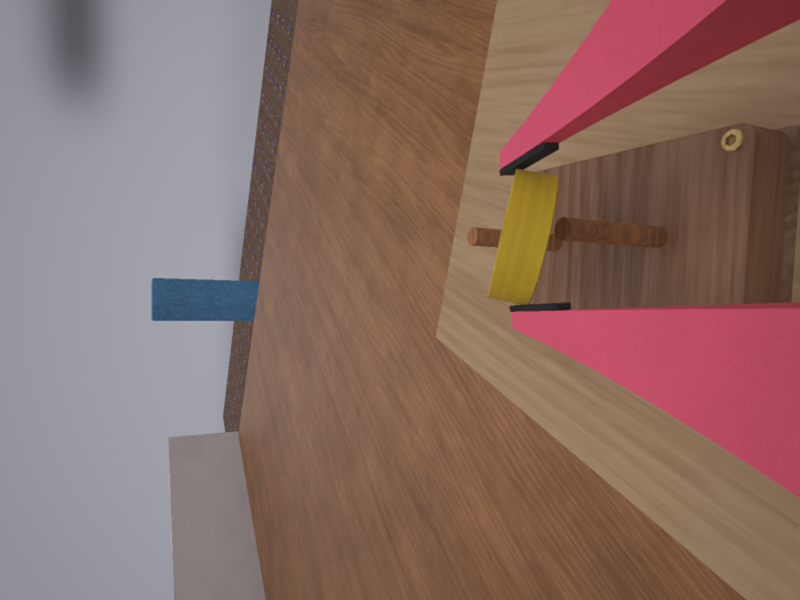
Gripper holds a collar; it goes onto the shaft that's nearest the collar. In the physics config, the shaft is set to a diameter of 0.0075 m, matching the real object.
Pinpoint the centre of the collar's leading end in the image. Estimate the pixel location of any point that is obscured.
[541, 242]

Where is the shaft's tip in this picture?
[562, 228]

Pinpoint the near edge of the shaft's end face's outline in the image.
[570, 229]

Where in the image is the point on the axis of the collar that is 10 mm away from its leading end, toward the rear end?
[508, 235]

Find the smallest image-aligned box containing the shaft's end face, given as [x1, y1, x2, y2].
[554, 217, 570, 240]

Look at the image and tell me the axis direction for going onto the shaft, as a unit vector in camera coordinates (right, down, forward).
[0.91, 0.02, 0.42]

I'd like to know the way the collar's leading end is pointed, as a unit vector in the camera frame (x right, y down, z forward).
[0.97, 0.21, -0.14]

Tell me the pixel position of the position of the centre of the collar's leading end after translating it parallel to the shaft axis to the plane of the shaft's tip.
[574, 244]

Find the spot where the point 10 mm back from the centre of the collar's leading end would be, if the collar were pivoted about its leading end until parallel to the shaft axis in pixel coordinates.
[514, 240]

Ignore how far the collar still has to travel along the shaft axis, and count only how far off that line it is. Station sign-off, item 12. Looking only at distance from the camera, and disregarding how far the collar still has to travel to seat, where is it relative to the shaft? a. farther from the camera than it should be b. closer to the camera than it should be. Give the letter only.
b

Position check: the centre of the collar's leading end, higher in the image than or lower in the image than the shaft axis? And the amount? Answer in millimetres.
4.7 mm lower

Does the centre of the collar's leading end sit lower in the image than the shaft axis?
yes

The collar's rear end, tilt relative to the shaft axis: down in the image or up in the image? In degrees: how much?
6.4° up

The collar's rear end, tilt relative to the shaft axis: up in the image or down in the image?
up

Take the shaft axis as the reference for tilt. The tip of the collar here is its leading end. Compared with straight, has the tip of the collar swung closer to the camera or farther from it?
closer

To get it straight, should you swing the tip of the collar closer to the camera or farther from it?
farther

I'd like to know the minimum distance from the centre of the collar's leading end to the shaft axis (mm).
8.0
